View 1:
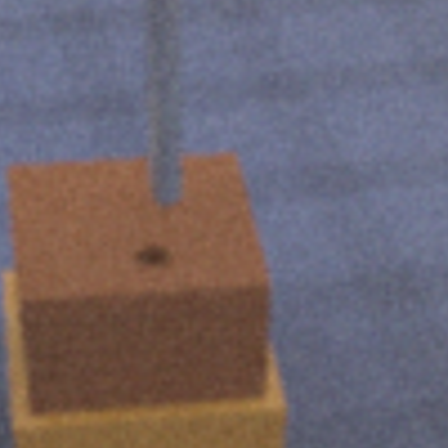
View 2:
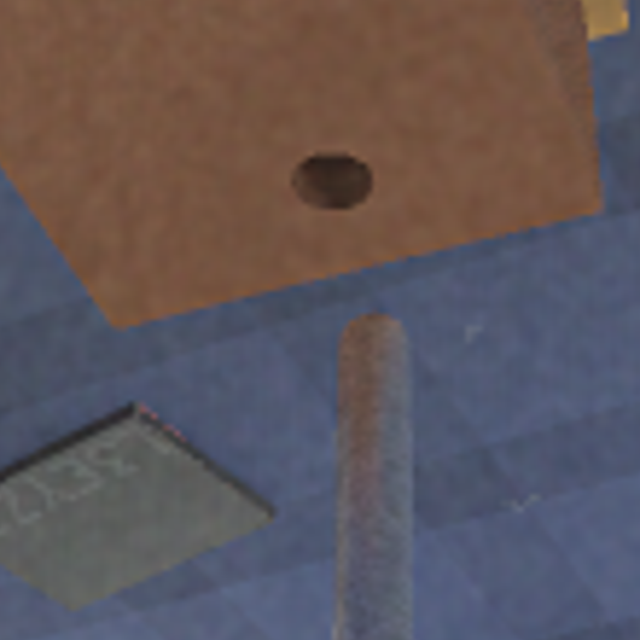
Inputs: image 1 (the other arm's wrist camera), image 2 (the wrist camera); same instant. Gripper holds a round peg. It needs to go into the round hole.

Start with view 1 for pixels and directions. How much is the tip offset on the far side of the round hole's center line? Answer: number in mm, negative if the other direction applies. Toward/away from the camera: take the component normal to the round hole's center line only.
-3
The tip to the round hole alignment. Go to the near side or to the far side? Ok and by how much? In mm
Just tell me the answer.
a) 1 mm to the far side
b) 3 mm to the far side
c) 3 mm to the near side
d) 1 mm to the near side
b
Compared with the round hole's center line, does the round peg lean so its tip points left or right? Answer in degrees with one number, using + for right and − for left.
0
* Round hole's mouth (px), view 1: (152, 256)
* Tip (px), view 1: (166, 205)
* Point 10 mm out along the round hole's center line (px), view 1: (151, 196)
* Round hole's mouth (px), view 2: (332, 182)
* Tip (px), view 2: (374, 321)
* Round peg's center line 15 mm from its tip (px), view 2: (373, 506)
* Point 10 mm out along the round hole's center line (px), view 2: (329, 291)
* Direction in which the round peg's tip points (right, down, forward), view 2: [-0.04, -0.82, 0.58]
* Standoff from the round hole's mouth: 10 mm
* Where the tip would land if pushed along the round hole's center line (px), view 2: (375, 207)
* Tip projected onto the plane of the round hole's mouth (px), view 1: (167, 268)
